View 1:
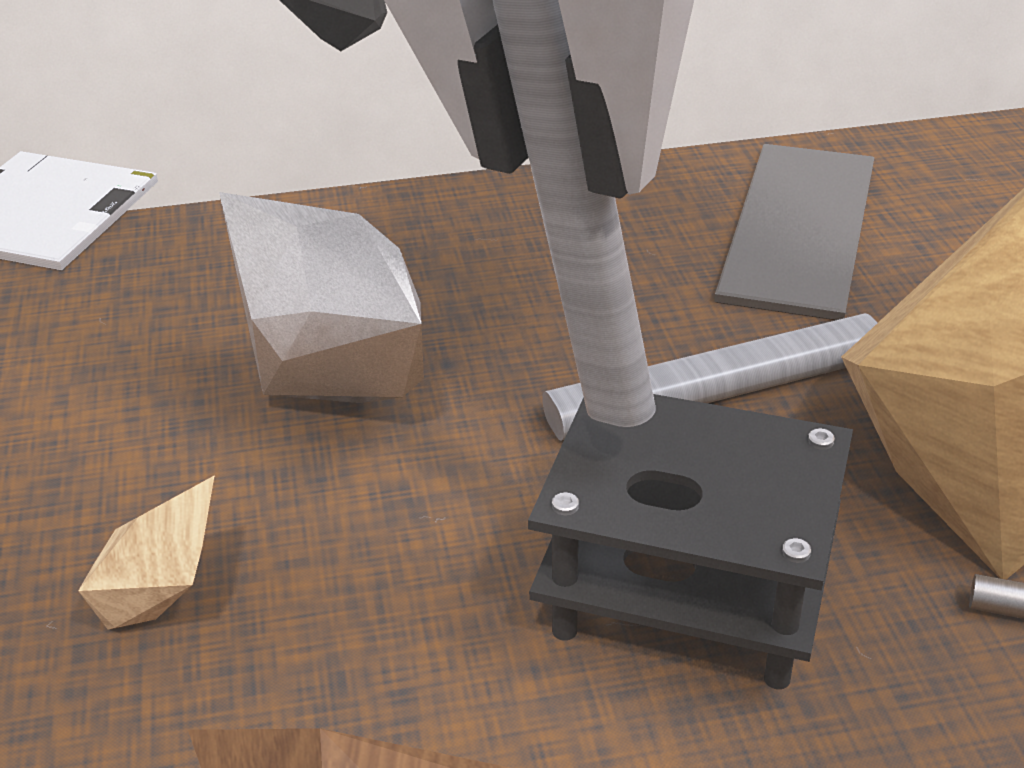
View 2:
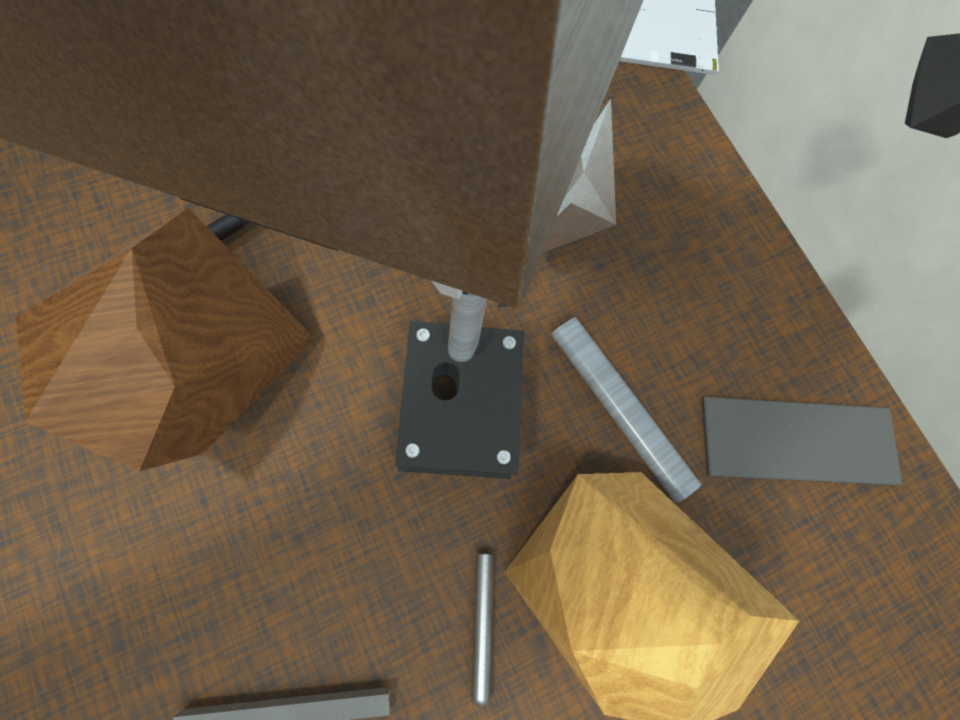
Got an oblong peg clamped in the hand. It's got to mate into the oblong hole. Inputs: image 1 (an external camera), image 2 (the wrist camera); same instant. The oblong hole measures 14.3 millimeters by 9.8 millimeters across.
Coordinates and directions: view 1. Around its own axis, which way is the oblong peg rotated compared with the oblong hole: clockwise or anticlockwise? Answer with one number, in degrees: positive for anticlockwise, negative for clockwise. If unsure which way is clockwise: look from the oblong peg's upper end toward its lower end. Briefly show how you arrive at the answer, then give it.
Across its lower end, its midline runs from (591, 401) to (651, 416)
Matched to the oblong hole, that would run from (586, 408) to (655, 409)
So it's rolled about 18° clockwise
Answer: -18
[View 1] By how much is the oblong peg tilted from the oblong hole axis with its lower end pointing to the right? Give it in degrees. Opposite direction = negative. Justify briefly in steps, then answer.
Lower end at (621, 409)
50 mm back along its center line: (569, 168)
If it were straight, that would be at (629, 169)
The difference has a component of 60.5 px to the left
At about 6.12 px/mm, that's 60.5 / 6.12 = 9.9 mm
Its upper end leans asin(9.9 / 50) = 11° that way, so its lower end points to the right
Answer: 11
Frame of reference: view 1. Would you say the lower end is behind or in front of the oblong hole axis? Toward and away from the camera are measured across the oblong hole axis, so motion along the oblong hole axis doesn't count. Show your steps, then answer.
View 1: lower end at (621, 409), oblong hole at (664, 490)
View 2: lower end at (463, 344), oblong hole at (445, 381)
Let g be the gap along the axis, d the offset away from view 1's camera, and s the offset to the right in view 1
s ≈ -8.8 mm
In view 1 it looks 14.3 mm out along the axis: 0.74 g + 0.67 d + 0.02 s = 14.3
In view 2 it looks 4.0 mm across the axis (right is positive): 0.96 d + 0.28 s = 4.0
Solving: g = 13.5 mm, d = 6.7 mm
Answer: Behind
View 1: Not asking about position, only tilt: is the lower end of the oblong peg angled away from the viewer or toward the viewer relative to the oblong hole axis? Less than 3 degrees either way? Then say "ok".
ok
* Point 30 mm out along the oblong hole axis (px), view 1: (672, 360)
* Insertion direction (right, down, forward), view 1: [0.02, 0.79, 0.61]
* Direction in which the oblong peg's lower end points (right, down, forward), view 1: [0.21, 0.80, 0.56]
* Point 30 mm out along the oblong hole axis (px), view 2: (449, 357)
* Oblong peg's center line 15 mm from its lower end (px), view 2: (466, 321)
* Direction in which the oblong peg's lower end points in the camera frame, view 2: [-0.10, 0.46, 0.88]
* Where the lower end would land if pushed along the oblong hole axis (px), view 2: (460, 355)
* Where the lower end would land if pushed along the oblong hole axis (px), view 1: (618, 463)
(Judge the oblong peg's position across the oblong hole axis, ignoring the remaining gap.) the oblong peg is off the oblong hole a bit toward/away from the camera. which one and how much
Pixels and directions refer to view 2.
away, 10.4 mm
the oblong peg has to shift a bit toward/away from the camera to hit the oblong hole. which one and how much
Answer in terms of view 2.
toward, 10.4 mm
